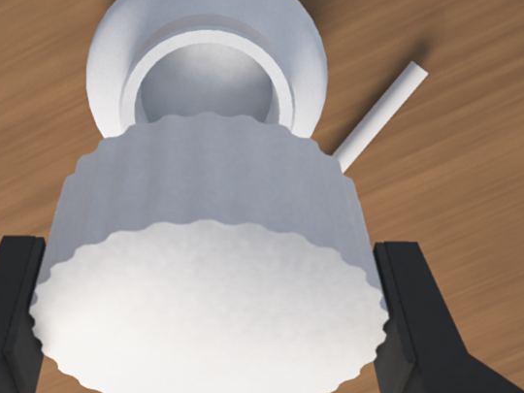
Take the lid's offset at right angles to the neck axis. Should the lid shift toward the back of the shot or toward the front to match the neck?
Toward the front
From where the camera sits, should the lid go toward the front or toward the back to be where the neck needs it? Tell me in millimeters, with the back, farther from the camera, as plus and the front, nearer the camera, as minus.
-2.6 mm
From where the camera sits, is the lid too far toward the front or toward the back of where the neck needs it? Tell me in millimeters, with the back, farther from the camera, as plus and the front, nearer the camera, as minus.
+2.6 mm
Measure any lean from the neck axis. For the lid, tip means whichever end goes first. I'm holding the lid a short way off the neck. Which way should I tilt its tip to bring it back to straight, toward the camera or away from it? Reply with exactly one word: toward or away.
away
